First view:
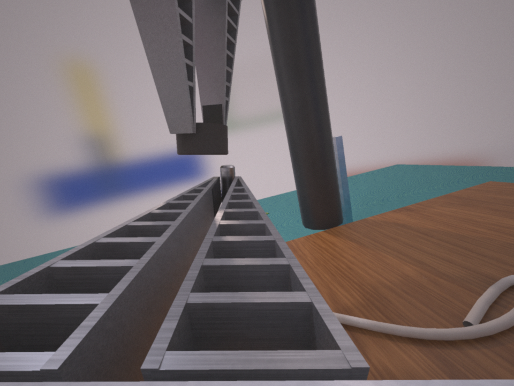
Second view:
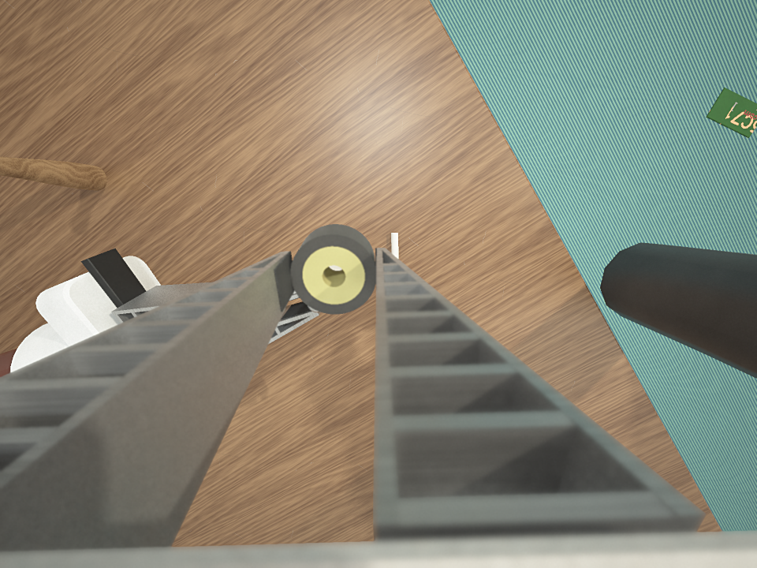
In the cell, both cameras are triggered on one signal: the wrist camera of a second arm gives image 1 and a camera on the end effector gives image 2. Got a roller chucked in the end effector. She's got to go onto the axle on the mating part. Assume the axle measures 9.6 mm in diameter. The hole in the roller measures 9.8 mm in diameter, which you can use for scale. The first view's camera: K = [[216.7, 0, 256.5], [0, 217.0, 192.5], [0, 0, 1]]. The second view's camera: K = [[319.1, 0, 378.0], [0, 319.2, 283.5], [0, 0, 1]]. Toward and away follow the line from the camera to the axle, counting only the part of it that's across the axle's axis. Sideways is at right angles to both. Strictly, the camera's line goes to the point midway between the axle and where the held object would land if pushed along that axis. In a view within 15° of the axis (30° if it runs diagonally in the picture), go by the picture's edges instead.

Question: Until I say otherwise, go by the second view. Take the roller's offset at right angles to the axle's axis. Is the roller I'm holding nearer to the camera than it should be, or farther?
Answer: It's nearer than it should be.

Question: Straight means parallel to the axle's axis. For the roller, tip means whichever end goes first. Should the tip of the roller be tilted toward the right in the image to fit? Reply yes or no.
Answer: yes

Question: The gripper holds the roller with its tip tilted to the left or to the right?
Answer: The tip is tilted to the left.

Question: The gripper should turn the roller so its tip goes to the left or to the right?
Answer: So the tip goes to the right.

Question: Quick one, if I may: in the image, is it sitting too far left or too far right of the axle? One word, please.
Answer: right
